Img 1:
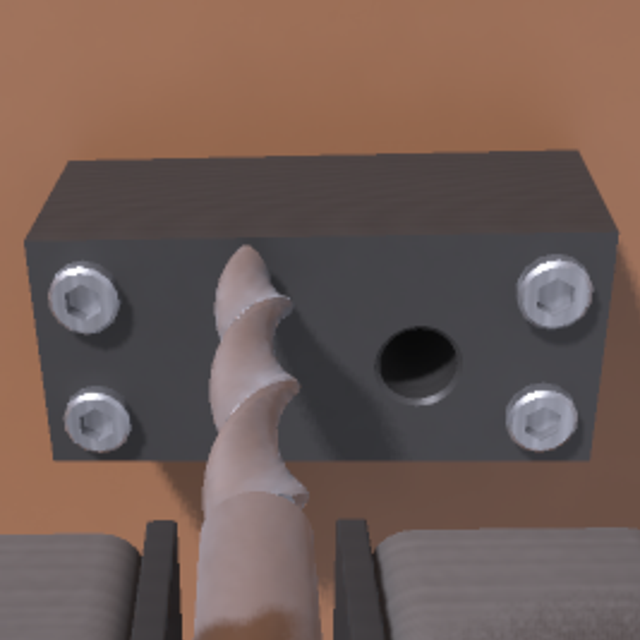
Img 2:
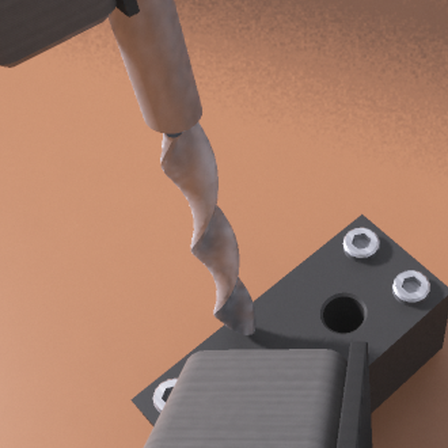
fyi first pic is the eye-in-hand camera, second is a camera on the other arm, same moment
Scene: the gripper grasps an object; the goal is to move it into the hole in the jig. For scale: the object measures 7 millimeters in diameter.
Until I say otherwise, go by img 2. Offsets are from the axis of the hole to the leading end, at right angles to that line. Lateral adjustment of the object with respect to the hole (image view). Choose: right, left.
Right

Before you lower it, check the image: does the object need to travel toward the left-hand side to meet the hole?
No

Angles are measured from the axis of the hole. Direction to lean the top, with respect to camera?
Toward the camera.

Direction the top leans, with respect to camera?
Away from the camera.
